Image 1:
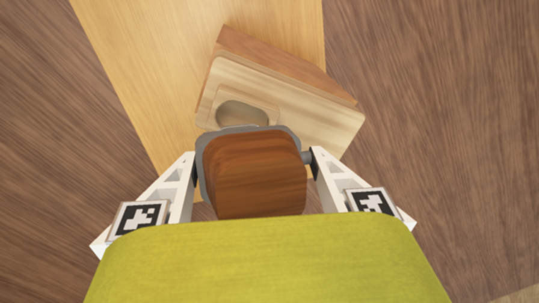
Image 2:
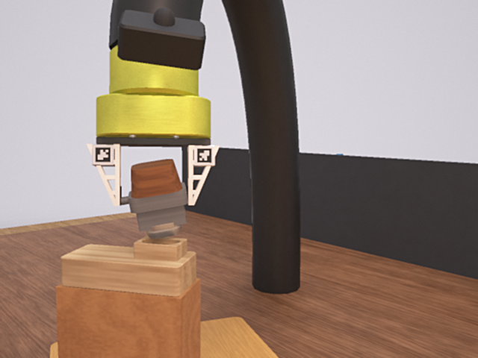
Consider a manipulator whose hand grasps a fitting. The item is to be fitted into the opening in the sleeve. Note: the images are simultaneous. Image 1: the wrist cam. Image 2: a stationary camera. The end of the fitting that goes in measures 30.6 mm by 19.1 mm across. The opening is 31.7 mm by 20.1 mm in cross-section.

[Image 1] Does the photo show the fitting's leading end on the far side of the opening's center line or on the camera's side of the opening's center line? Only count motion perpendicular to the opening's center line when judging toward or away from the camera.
far side

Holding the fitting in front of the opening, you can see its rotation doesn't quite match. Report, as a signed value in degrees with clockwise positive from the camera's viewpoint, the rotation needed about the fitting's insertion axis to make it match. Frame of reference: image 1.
+23 degrees

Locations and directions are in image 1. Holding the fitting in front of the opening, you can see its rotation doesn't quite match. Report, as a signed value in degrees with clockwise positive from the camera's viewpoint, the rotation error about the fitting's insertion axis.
-23 degrees

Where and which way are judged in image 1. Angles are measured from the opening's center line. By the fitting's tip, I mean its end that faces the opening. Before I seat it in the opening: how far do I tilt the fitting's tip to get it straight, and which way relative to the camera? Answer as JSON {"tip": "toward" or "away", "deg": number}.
{"tip": "toward", "deg": 6}

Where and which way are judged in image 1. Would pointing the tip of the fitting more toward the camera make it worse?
No

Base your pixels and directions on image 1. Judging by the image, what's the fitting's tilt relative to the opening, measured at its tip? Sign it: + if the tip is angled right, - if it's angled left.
-9°
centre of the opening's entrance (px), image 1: (242, 121)
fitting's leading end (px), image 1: (238, 138)
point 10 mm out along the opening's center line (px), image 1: (243, 129)
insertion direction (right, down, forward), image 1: [-0.11, -0.52, 0.85]
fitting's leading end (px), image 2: (164, 234)
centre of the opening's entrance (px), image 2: (160, 240)
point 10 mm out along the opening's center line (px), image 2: (160, 229)
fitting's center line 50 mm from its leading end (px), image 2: (154, 177)
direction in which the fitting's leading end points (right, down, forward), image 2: [0.13, 0.96, 0.23]
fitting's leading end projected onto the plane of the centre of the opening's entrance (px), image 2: (164, 238)
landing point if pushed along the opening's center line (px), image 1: (238, 135)
